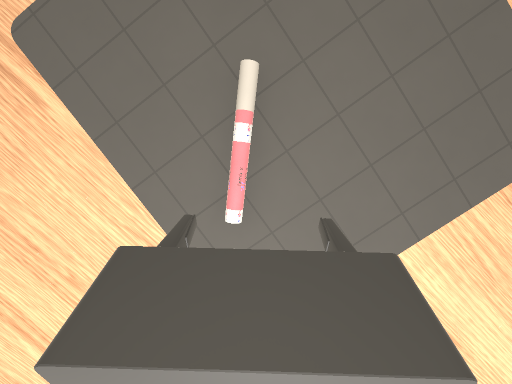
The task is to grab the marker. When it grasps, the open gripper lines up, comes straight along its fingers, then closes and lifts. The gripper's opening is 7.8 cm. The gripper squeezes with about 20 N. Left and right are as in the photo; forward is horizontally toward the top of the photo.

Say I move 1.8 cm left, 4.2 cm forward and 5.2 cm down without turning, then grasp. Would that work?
No

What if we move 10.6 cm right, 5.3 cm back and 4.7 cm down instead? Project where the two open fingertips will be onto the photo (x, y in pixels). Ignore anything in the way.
(335, 266) and (426, 268)

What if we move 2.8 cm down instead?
(206, 209) and (309, 212)

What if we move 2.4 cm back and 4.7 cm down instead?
(212, 232) and (303, 234)

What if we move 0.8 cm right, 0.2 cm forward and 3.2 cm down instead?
(217, 205) and (318, 208)
